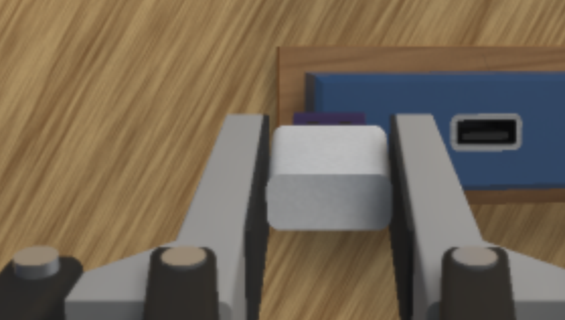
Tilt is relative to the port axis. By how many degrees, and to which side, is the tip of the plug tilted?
9° to the right
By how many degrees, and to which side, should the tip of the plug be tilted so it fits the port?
9° to the left
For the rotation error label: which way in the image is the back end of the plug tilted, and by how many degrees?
Left, 9°
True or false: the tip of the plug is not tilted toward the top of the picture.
False
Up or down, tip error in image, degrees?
Up 14°
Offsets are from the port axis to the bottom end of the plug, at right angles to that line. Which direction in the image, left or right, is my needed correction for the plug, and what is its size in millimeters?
Right, 38.1 mm
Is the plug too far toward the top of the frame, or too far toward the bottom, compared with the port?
Too far toward the top
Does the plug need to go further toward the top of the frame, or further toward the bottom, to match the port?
Further toward the bottom
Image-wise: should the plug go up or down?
Down
